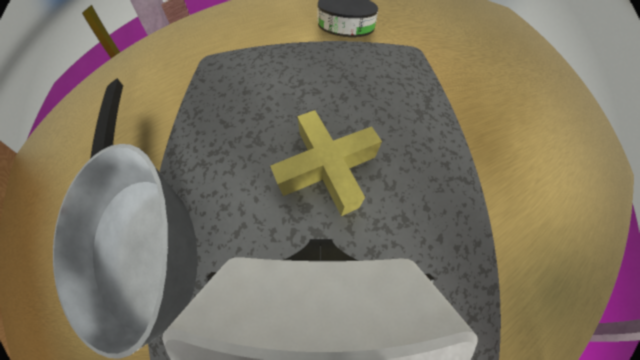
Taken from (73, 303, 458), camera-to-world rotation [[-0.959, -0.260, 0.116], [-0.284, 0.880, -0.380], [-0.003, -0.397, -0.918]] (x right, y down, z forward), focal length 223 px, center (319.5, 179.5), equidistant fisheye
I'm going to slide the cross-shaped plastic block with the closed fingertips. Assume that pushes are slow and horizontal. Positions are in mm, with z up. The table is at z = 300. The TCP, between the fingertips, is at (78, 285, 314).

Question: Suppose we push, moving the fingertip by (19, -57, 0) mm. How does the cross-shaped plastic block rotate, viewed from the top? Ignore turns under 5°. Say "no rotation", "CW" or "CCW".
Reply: CW

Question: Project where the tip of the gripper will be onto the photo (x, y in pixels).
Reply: (317, 160)

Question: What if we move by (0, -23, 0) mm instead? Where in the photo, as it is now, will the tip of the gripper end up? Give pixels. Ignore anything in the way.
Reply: (330, 211)

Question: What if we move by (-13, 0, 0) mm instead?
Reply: (339, 248)
